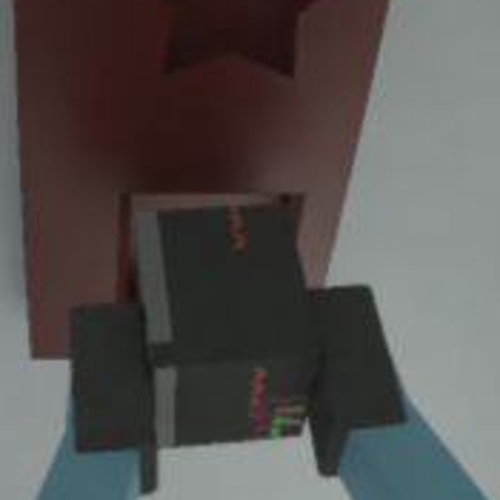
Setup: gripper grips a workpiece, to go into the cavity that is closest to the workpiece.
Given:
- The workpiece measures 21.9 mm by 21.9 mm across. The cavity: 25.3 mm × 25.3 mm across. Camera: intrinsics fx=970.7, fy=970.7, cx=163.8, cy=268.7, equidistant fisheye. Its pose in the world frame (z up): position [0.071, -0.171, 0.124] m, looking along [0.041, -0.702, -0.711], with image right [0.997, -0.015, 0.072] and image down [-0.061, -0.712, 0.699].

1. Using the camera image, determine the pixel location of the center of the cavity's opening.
(206, 261)

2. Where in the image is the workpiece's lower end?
(208, 254)

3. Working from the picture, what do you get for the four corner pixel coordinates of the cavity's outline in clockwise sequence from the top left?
(132, 202), (292, 203), (270, 312), (126, 314)

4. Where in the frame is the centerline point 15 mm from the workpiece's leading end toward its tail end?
(221, 334)

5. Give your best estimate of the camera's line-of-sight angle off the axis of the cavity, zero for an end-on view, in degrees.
44°

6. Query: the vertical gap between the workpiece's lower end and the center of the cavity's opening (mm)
8.3 mm

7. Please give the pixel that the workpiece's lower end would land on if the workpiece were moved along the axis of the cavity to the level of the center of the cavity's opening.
(203, 218)

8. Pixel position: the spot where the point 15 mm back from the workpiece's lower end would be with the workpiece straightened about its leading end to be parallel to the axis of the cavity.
(219, 327)

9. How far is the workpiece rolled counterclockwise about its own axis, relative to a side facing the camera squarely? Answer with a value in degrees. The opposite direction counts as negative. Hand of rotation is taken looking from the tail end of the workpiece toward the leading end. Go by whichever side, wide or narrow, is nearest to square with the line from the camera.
-8

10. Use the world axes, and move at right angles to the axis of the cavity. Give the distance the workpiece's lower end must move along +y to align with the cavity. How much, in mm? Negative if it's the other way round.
-9.5

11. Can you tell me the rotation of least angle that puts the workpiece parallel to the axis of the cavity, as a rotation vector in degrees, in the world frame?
[-6, -1, 0]

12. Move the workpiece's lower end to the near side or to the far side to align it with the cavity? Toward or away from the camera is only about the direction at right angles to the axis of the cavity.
far side

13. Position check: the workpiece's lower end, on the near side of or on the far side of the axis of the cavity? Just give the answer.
near side

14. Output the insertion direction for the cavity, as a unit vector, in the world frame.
[0.00, 0.00, -1.00]

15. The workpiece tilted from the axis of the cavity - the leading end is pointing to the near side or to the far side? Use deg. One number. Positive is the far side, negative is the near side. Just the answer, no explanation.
-6

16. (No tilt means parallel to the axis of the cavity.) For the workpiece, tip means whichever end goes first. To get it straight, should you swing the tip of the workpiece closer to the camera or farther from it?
farther

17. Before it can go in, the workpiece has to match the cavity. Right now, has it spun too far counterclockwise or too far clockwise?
counterclockwise

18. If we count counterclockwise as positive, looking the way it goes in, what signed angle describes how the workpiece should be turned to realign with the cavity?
-4°
